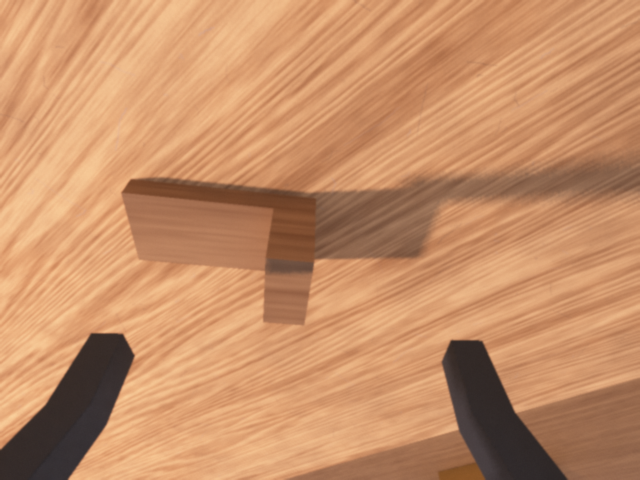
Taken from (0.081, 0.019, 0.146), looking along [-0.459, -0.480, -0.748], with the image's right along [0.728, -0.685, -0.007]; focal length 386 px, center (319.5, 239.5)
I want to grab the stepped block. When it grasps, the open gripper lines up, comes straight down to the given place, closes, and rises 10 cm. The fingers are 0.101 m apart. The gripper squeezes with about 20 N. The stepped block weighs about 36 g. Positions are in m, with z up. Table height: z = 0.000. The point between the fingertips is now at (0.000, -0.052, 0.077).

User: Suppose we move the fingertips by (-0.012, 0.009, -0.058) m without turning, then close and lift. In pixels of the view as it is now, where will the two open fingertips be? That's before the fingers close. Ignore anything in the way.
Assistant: (147, 231) and (380, 236)

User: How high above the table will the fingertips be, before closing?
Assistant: 0.019 m

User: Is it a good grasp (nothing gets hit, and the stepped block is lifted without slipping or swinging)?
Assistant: Yes.
